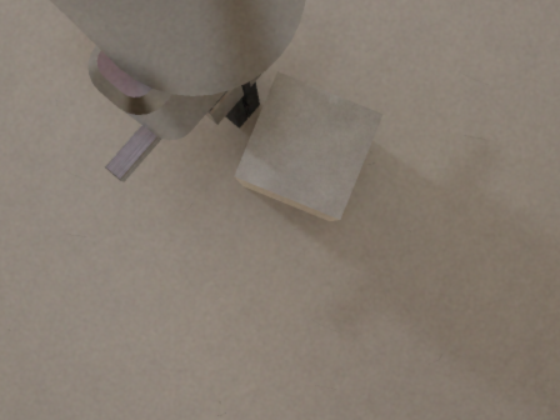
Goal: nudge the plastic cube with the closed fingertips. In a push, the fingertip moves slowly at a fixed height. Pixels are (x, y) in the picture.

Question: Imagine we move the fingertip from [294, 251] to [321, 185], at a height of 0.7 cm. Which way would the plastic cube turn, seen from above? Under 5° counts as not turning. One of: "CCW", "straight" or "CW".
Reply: CCW
